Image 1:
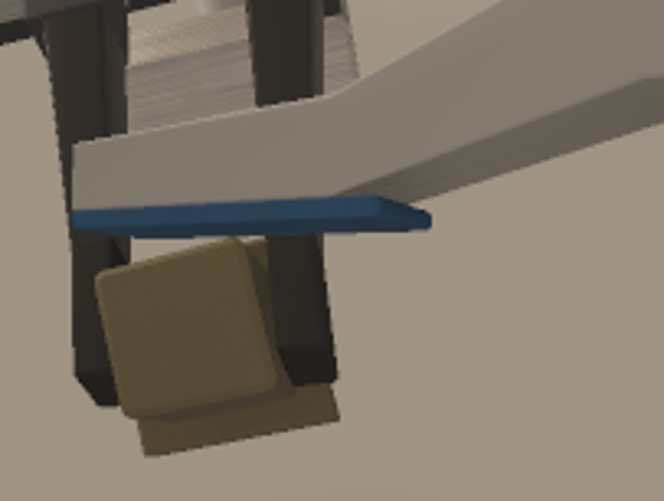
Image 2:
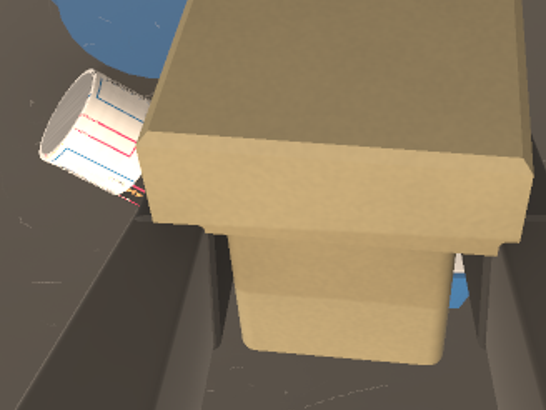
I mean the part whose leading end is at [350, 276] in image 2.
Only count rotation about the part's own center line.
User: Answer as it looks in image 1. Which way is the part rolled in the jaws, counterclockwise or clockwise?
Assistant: Counterclockwise
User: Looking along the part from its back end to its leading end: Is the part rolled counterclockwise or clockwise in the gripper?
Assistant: Clockwise
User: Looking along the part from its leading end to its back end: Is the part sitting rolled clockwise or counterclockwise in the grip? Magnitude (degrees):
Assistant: Counterclockwise, 5.5°
